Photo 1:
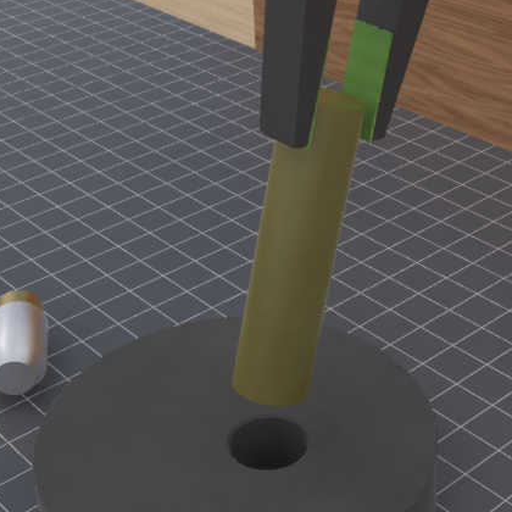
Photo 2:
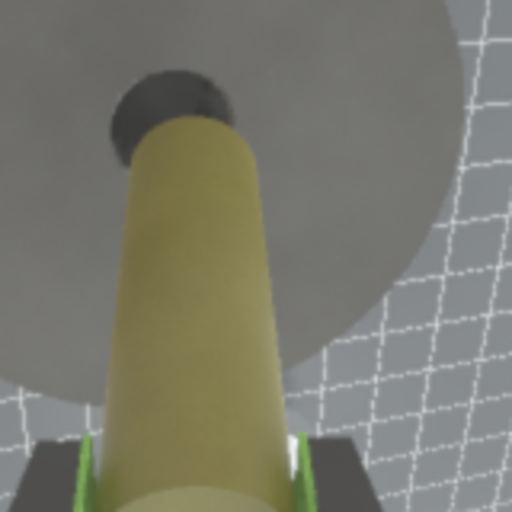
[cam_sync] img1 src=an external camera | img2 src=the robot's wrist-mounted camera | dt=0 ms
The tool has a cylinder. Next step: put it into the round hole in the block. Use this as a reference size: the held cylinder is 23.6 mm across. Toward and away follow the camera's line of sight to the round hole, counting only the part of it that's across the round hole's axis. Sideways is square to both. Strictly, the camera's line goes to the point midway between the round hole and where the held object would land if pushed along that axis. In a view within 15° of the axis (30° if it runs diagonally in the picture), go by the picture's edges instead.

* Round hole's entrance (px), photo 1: (268, 440)
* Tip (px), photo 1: (270, 386)
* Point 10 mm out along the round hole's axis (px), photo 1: (267, 415)
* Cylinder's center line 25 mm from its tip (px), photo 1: (284, 312)
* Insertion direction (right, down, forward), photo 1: [0.02, 0.90, 0.44]
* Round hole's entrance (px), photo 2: (171, 129)
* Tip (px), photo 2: (193, 174)
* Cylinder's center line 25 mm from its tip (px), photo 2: (193, 245)
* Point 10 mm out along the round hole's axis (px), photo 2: (184, 151)
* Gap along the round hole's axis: 21 mm
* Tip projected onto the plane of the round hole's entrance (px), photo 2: (167, 126)
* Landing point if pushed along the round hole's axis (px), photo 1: (272, 440)

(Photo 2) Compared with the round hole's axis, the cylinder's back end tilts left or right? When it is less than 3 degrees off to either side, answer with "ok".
Left

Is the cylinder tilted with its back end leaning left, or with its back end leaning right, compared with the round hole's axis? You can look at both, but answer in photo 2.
Left

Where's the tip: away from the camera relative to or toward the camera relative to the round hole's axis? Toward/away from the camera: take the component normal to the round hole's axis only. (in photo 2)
Toward

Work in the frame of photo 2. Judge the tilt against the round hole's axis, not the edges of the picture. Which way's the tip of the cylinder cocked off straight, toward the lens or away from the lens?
Away

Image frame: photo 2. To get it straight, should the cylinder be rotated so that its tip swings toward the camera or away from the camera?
Toward the camera

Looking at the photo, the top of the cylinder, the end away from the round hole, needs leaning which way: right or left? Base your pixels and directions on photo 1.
left

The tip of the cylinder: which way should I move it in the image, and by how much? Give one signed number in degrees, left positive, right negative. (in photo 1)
-12.0°

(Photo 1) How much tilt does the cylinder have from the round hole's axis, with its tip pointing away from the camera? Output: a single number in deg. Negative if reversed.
-8.5

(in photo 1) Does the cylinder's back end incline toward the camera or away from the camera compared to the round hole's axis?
Away
